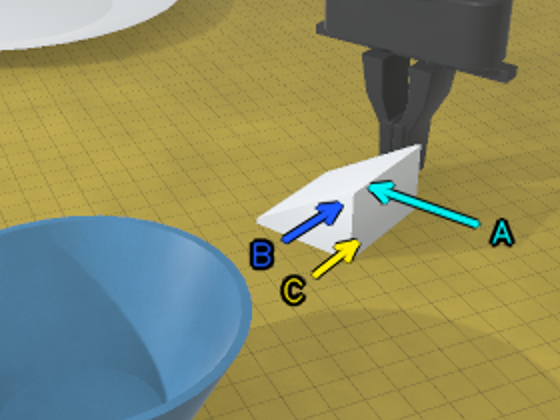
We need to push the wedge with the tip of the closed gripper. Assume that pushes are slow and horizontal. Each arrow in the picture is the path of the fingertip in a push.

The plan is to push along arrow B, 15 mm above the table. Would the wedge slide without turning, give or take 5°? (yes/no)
yes
